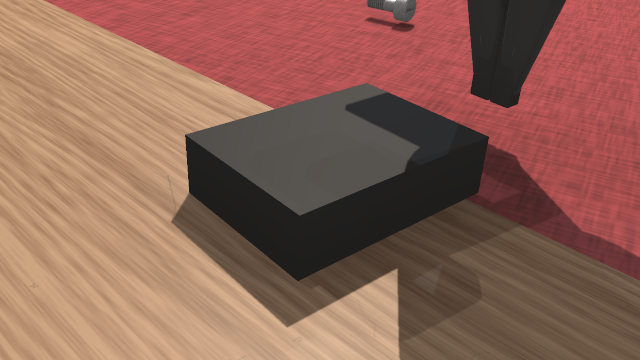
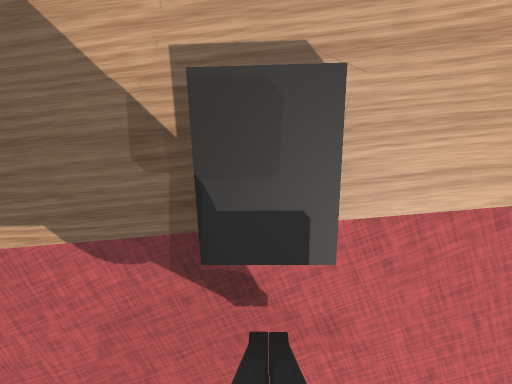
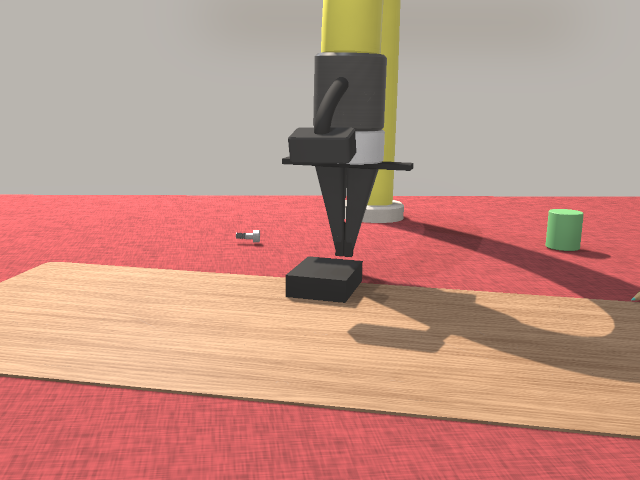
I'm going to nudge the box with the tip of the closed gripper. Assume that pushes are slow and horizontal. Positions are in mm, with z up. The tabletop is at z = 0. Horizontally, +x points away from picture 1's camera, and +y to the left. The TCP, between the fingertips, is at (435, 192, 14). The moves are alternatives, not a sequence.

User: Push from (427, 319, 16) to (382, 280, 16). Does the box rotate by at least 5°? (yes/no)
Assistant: yes

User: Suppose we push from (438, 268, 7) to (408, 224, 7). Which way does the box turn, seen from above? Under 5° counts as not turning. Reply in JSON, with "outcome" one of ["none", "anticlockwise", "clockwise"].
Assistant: {"outcome": "clockwise"}

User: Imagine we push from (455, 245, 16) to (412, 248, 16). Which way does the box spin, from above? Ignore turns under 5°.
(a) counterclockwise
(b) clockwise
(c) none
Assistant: b

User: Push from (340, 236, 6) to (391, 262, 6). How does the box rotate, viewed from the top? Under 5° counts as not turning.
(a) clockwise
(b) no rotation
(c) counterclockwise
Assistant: a

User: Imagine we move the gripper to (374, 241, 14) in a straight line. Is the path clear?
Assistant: No.

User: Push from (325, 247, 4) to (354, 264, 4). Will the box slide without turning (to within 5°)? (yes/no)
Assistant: no

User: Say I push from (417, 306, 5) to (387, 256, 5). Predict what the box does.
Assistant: It slides along with almost no turn.

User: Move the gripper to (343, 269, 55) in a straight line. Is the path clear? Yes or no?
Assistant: Yes

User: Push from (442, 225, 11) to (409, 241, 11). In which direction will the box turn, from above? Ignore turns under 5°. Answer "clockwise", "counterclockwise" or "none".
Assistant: none

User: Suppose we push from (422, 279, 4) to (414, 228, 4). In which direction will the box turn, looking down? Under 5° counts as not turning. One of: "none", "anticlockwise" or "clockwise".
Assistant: clockwise
